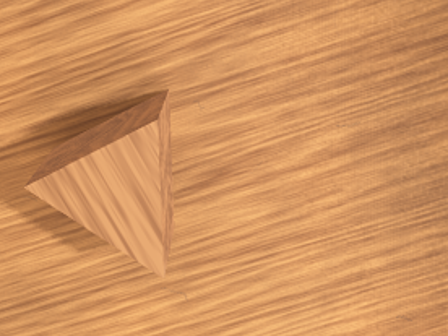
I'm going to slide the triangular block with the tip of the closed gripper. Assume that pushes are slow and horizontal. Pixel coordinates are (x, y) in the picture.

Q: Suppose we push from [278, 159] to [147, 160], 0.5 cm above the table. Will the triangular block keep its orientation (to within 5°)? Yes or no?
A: Yes
